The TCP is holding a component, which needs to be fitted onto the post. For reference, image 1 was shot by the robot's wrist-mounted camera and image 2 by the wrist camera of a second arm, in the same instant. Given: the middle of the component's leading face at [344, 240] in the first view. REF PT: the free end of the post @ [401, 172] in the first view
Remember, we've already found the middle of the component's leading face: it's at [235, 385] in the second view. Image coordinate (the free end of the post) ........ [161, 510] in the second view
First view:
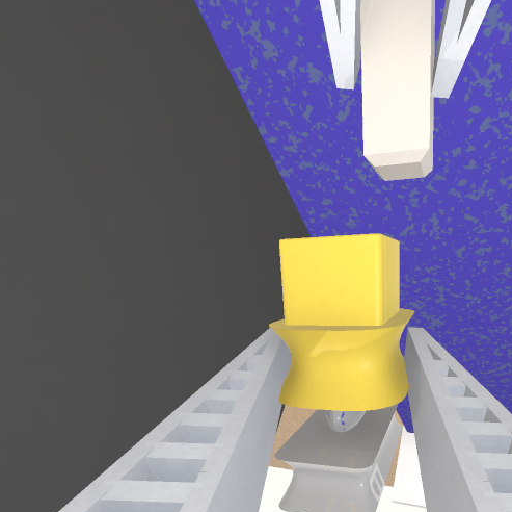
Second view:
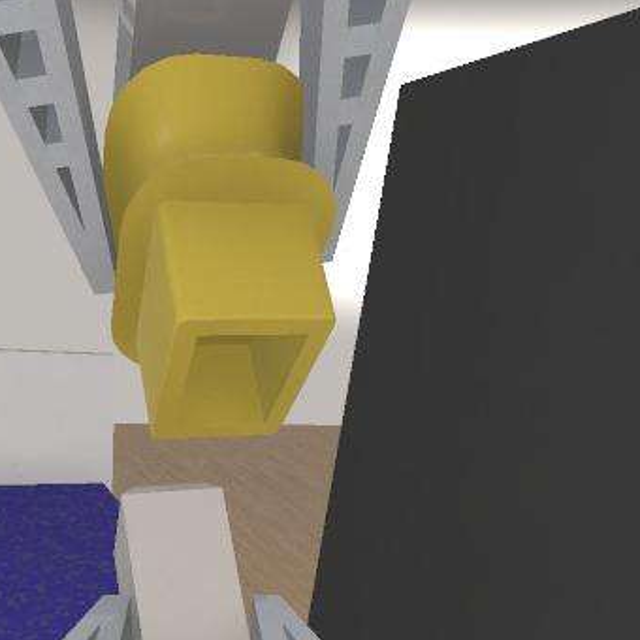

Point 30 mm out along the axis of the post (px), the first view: [401, 301]
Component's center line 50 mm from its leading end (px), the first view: [351, 440]
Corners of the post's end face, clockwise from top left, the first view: [374, 166], [420, 161], [424, 177], [385, 181]
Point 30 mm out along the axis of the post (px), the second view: [134, 336]
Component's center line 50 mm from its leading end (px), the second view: [182, 114]
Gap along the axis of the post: 15.1 mm
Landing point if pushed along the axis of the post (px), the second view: [253, 479]
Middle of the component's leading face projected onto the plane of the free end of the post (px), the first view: [342, 170]
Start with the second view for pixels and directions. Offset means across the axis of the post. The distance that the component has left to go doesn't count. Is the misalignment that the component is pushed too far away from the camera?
No
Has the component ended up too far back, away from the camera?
No
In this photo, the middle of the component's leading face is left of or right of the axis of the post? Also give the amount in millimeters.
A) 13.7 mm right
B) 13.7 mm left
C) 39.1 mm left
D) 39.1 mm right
A
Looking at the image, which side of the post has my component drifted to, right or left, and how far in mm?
Right, 13.7 mm
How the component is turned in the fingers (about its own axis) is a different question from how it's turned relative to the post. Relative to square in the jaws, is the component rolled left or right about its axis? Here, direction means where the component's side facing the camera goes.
Right
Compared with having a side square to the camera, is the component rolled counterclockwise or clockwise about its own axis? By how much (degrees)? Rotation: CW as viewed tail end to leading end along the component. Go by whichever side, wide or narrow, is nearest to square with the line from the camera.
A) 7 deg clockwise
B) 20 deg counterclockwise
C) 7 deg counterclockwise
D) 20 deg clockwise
B
